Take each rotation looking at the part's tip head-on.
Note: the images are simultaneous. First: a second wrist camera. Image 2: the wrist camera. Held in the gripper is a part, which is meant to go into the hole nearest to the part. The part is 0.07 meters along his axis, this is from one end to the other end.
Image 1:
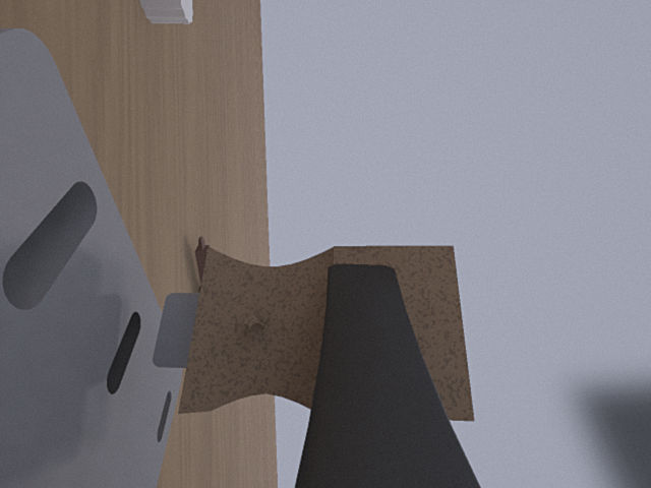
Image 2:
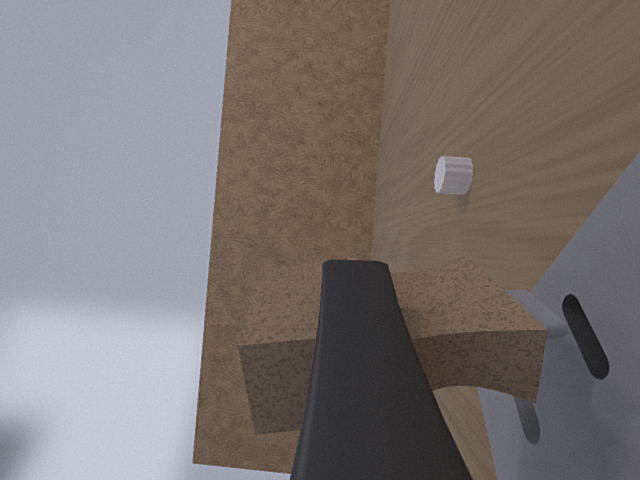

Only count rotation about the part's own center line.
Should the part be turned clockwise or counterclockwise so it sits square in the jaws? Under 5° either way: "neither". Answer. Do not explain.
Counterclockwise
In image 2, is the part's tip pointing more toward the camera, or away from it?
Away
